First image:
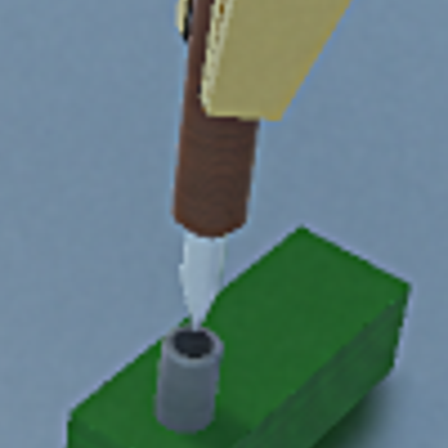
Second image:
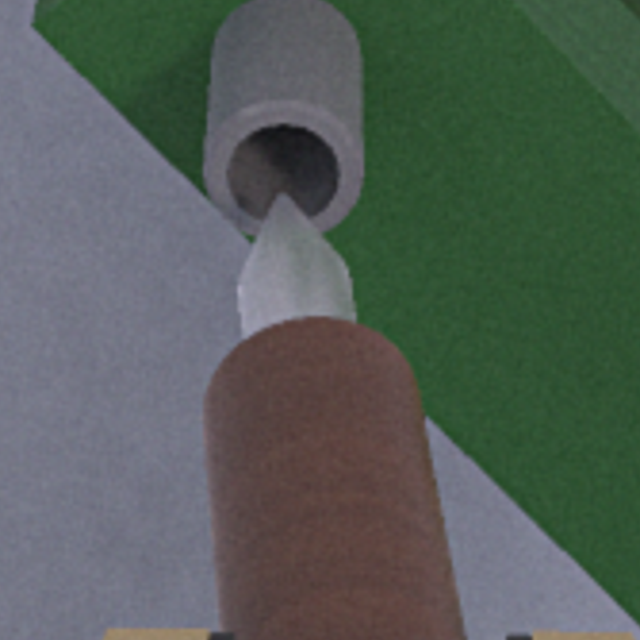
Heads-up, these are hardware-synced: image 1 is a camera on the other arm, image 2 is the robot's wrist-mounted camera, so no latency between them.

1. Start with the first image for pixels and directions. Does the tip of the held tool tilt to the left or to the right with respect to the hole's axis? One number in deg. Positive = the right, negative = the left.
1
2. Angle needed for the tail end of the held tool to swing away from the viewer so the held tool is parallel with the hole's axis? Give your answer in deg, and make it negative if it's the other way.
-5
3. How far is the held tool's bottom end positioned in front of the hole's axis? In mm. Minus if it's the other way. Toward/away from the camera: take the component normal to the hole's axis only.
0.0
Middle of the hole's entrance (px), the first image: (193, 343)
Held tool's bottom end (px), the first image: (195, 329)
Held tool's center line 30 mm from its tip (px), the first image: (216, 152)
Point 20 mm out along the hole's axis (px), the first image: (208, 236)
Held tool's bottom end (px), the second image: (282, 201)
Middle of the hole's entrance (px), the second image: (283, 174)
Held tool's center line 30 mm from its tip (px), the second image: (328, 535)
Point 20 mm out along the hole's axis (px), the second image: (278, 377)
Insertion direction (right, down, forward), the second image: [-0.01, -0.33, 0.95]
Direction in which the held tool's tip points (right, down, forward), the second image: [-0.10, -0.33, 0.94]
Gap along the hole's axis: 2.7 mm
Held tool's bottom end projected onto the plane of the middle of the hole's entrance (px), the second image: (283, 176)
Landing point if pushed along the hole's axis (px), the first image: (193, 343)
